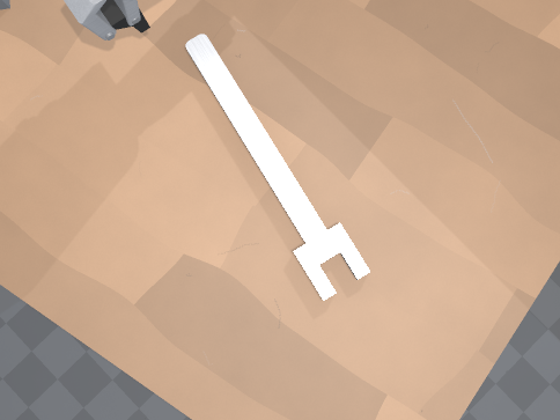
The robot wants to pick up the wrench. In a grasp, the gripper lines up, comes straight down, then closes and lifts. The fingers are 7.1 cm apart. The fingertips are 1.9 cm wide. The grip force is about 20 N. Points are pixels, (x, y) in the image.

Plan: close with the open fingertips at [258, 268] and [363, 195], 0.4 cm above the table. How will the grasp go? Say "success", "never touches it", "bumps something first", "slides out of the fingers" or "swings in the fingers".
success
